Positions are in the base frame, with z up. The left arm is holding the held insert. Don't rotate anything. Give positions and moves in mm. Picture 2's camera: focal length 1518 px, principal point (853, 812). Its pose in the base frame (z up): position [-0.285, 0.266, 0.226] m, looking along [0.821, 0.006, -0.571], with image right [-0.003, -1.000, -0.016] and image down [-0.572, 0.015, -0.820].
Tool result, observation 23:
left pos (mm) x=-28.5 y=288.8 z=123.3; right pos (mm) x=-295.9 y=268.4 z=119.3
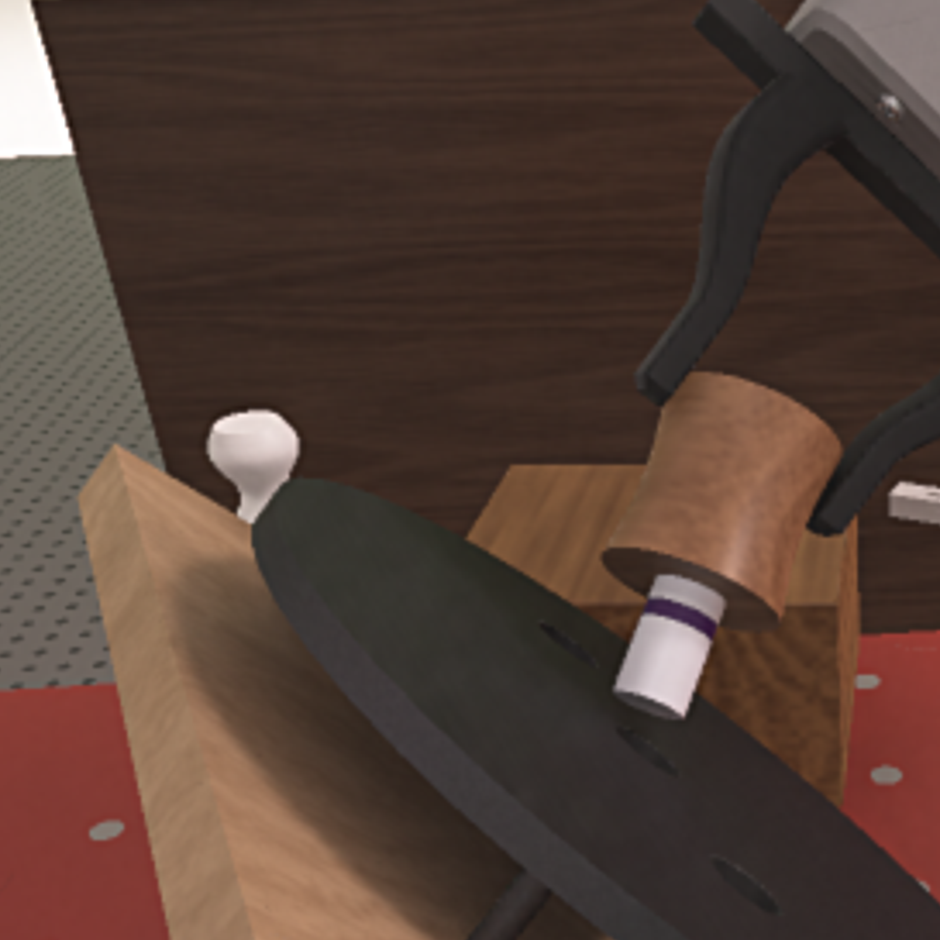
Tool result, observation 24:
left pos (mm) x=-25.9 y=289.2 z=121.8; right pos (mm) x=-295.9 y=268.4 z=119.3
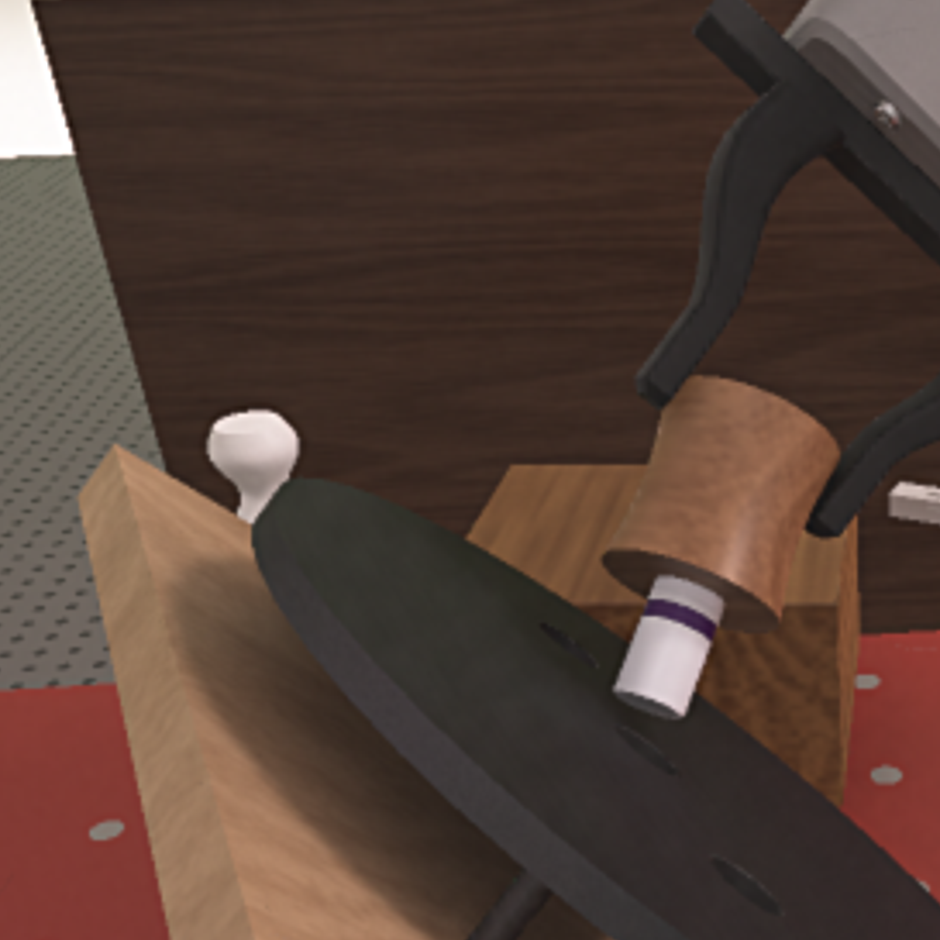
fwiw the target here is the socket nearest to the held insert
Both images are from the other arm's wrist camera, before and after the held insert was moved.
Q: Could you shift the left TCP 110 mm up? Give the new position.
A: x=-25.9 y=289.2 z=231.8
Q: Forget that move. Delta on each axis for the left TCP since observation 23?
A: x=2.6 y=0.4 z=-1.5
